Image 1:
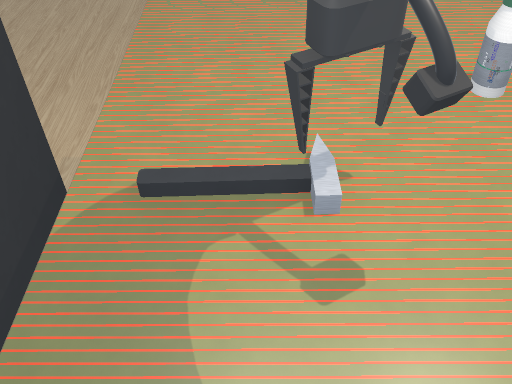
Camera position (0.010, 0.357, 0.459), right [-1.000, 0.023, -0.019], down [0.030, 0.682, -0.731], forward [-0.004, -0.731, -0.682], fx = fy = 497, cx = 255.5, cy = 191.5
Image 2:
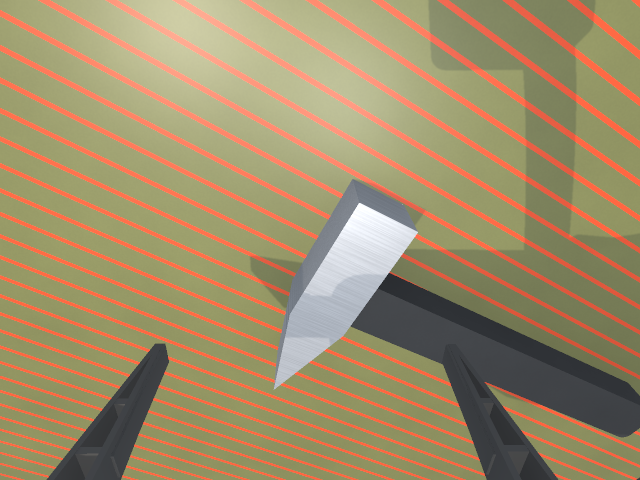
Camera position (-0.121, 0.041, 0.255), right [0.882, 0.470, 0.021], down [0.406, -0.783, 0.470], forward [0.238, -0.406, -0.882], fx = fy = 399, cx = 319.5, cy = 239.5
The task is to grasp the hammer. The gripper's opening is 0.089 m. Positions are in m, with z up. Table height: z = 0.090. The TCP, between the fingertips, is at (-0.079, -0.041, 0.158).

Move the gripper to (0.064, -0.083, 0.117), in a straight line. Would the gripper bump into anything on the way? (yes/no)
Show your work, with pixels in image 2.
Path of the gripper's tip: (307, 352) to (508, 438)
Height above the table: 0.068 m to 0.027 m
Nothing is in the way.
Answer: no

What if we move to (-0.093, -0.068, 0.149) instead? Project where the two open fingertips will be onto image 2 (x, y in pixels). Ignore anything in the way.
(115, 369) and (362, 369)

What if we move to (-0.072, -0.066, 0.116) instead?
(195, 325) and (395, 326)

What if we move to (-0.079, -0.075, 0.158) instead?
(137, 416) and (388, 415)

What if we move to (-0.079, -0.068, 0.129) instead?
(169, 344) and (384, 344)

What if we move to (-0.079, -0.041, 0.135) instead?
(187, 307) and (425, 308)

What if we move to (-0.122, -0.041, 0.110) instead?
(100, 229) and (322, 231)

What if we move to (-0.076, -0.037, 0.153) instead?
(187, 335) and (456, 336)

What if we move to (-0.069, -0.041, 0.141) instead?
(209, 327) and (452, 328)
